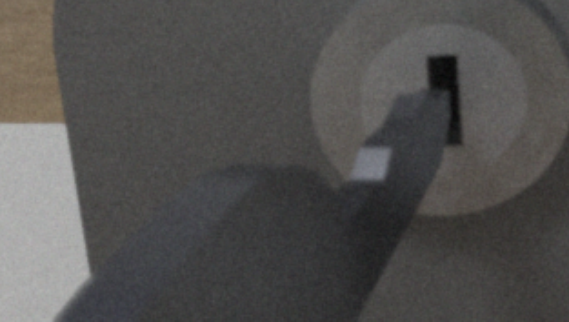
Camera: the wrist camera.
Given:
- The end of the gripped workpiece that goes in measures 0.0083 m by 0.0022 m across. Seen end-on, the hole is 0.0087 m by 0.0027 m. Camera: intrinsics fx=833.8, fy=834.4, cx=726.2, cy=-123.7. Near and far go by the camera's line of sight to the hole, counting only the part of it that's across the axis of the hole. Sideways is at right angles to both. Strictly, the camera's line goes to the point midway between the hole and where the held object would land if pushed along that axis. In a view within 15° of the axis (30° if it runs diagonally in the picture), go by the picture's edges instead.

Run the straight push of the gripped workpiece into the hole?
Not yet. Swing the gripped workpiece's rear end 6° right and 7° towards the camera, pivoting on its tip. Move the gripped workpiece 1 mm right and 1 mm away from the camera. Then push it straight in.
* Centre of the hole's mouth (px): [444, 101]
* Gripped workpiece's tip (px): [435, 102]
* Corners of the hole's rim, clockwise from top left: [425, 55], [457, 53], [463, 145], [432, 147]
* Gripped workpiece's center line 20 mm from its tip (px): [328, 271]
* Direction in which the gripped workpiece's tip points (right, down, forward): [0.00, -0.27, 0.96]
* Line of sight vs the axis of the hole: 27°
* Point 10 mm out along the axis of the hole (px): [420, 160]
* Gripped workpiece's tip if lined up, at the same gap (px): [440, 112]
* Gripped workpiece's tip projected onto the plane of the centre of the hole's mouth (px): [440, 91]
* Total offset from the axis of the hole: 1 mm
